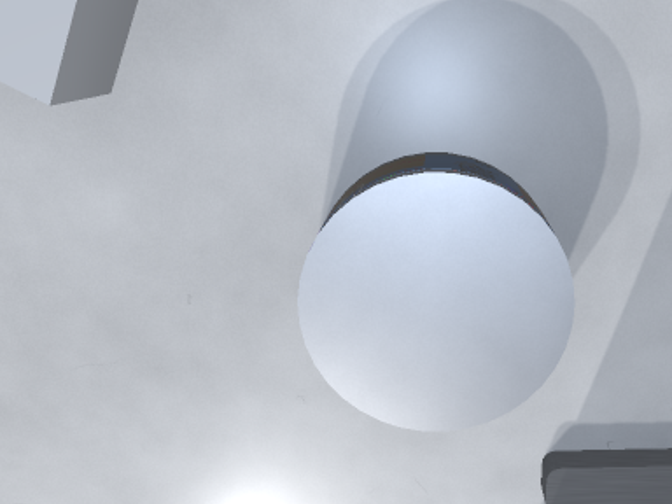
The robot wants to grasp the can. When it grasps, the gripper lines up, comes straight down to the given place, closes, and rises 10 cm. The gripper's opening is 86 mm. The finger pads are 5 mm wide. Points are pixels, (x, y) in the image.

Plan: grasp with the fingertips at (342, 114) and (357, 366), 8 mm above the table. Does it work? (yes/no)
no
